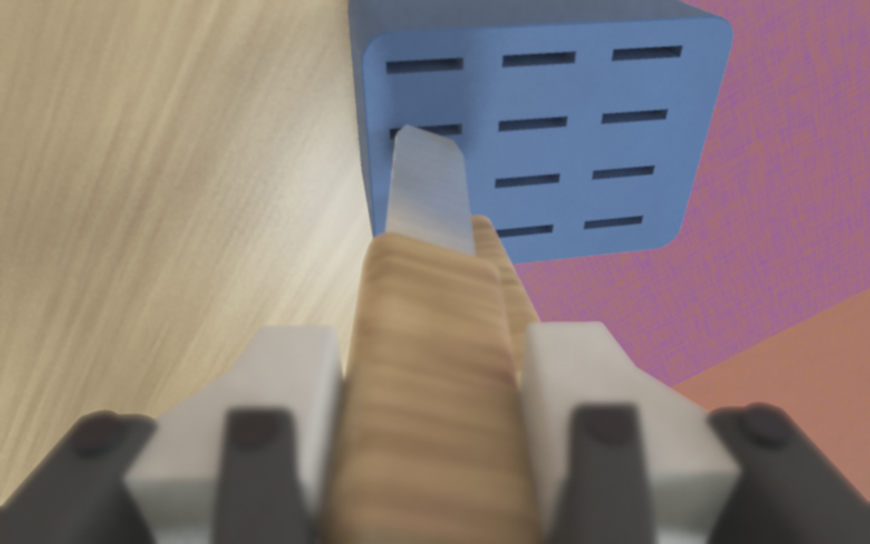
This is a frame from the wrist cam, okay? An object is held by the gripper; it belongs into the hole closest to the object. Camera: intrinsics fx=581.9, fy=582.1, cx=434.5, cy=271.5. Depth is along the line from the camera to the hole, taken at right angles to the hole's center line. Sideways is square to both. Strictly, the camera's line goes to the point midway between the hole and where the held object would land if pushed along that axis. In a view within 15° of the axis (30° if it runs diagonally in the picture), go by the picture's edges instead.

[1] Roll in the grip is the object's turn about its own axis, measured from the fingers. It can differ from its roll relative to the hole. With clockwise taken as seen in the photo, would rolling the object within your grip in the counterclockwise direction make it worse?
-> No
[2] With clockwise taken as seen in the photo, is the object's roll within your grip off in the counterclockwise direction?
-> No
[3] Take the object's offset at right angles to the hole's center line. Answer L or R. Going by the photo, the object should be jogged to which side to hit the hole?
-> L
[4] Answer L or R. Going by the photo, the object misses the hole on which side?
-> R
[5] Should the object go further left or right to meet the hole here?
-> left
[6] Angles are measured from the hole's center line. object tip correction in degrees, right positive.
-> -9
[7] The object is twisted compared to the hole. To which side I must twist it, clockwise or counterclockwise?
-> Counterclockwise
